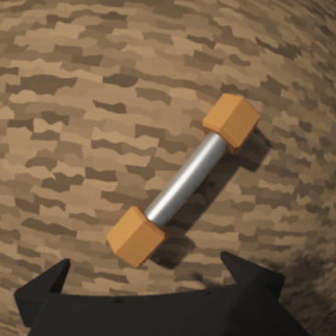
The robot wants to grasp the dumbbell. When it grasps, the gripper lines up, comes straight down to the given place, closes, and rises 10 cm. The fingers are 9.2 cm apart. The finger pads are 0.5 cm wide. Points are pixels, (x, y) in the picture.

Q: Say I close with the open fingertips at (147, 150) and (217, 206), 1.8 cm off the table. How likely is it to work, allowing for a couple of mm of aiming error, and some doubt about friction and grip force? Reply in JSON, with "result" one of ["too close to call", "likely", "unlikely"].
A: {"result": "likely"}
